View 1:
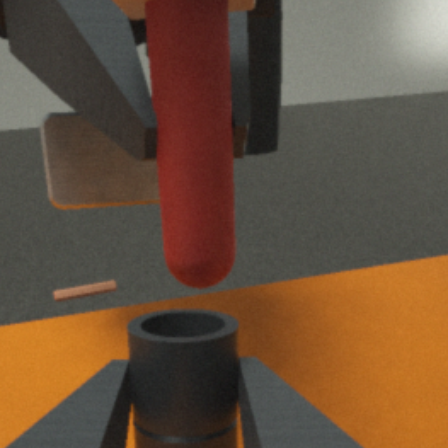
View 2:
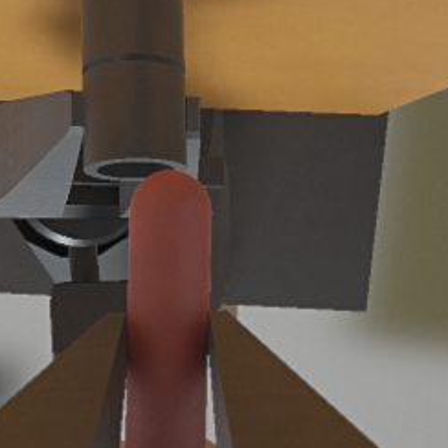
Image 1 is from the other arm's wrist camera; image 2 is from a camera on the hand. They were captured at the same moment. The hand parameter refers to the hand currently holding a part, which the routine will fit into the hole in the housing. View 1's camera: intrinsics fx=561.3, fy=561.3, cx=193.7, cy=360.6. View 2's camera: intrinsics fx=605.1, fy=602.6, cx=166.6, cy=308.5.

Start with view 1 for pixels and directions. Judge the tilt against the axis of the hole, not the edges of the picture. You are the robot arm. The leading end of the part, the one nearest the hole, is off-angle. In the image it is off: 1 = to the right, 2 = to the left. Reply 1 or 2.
1

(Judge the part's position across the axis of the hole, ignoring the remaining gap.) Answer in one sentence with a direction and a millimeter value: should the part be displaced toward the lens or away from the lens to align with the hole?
It should be displaced 17 mm toward the lens.

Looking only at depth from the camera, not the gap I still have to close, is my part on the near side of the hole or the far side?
It's on the far side.

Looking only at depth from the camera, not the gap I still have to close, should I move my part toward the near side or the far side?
Toward the near side.

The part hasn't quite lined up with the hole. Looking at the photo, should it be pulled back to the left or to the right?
It should be pulled back to the left.
